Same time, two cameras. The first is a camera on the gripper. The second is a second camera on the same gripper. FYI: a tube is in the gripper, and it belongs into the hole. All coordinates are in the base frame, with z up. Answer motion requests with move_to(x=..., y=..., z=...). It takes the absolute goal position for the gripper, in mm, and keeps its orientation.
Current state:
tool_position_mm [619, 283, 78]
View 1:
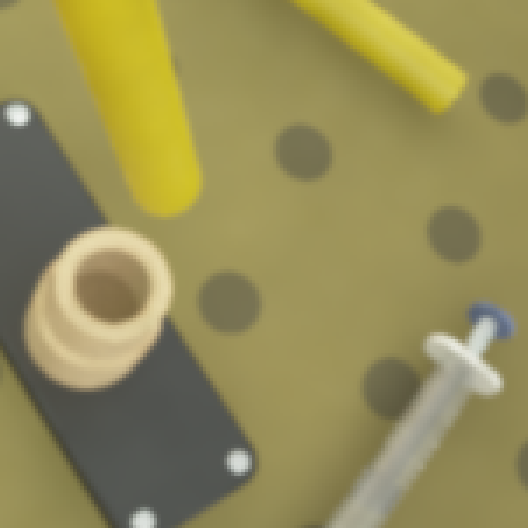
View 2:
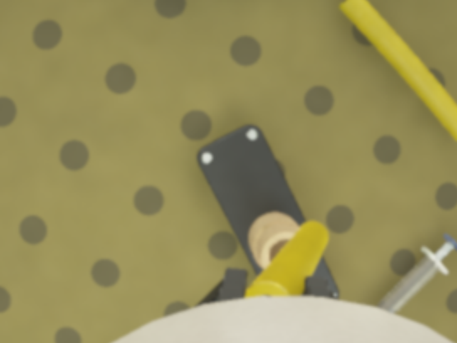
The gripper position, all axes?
[619, 283, 78]

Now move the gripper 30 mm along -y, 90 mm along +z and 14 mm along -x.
move_to(x=605, y=253, z=168)
